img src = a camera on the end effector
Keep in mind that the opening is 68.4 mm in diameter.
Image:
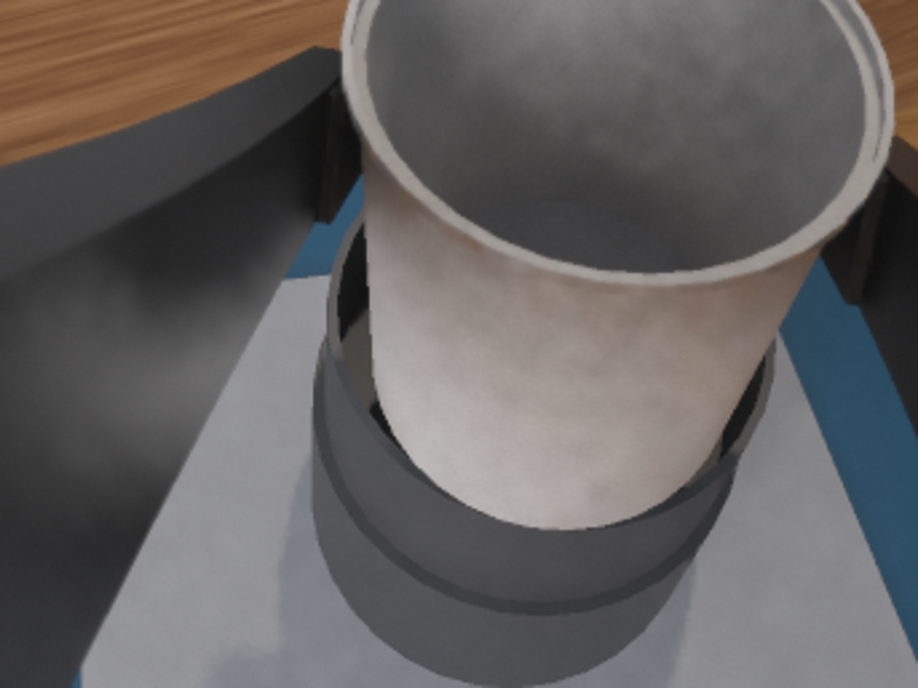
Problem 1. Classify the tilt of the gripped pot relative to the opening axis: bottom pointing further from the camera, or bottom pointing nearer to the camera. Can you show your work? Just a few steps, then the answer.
If it were straight, the gripped pot would be seen about 31° from end-on
It's seen about 30° from end-on
Its top leans 31 - 30 = 1° nearer to the camera, so its bottom points further from the camera
Answer: Further
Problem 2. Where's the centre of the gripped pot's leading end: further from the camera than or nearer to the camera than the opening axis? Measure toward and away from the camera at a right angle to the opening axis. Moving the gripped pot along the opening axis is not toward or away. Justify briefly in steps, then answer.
Bottom at [554, 346], opening at [555, 303]
Gap along the axis ≈ 3.2 mm
Pushed straight in, it lands at [551, 357]
Its miss has a component of 52.3 px nearer to the camera
Scale that way ≈ 5.59 px/mm
Offset = 52.3 / 5.59 = 9.4 mm
Answer: Nearer
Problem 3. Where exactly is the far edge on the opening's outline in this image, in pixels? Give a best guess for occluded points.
[602, 148]
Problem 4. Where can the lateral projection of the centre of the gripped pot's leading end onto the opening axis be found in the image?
[559, 292]
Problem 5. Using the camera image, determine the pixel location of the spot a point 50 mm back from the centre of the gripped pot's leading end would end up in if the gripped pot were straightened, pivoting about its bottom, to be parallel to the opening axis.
[618, 133]
